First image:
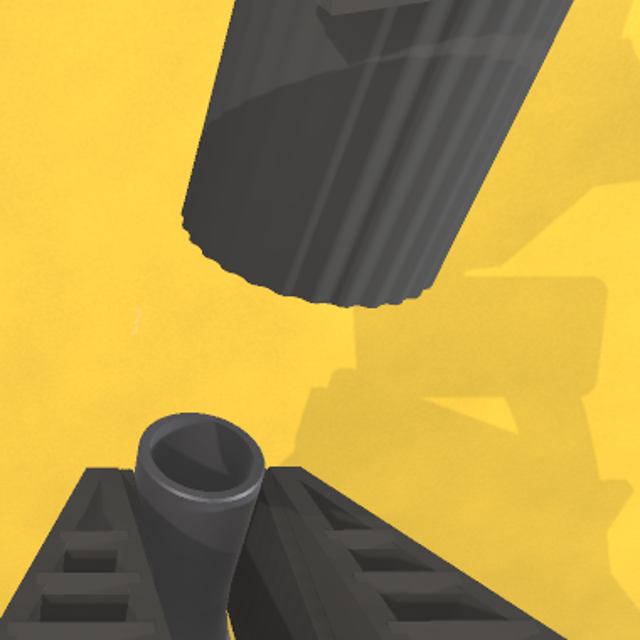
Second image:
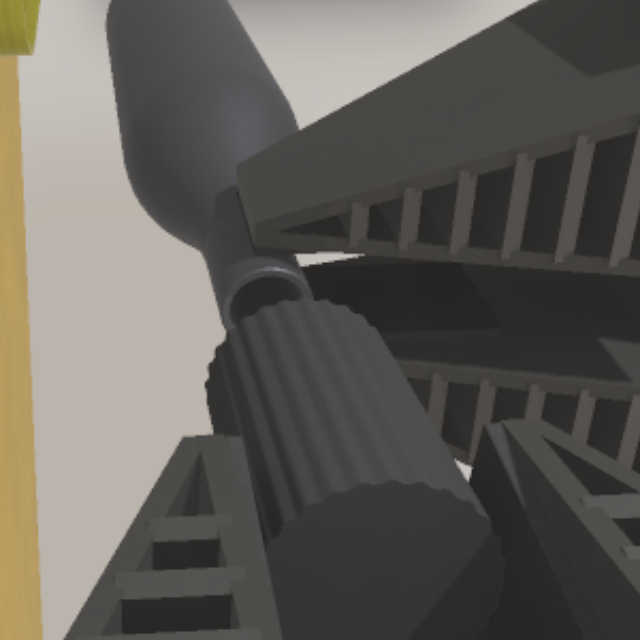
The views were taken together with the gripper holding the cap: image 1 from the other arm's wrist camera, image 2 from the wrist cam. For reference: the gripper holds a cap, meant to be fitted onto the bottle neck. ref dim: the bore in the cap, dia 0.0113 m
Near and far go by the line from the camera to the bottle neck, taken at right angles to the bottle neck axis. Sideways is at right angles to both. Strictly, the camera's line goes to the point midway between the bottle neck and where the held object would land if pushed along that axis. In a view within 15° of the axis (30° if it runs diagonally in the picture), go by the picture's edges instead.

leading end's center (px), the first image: [304, 236]
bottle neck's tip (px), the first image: [201, 453]
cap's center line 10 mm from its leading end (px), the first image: [358, 89]
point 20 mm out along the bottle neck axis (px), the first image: [250, 239]
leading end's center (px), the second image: [298, 382]
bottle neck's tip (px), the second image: [267, 310]
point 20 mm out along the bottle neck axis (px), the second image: [305, 420]
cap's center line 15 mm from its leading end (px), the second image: [336, 479]
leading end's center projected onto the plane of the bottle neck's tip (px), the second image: [260, 278]
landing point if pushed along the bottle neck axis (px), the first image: [246, 445]

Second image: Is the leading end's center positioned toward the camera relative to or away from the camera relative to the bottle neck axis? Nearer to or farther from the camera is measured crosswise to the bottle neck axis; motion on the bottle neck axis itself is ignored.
toward

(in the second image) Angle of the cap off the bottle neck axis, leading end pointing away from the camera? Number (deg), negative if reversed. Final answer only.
+5
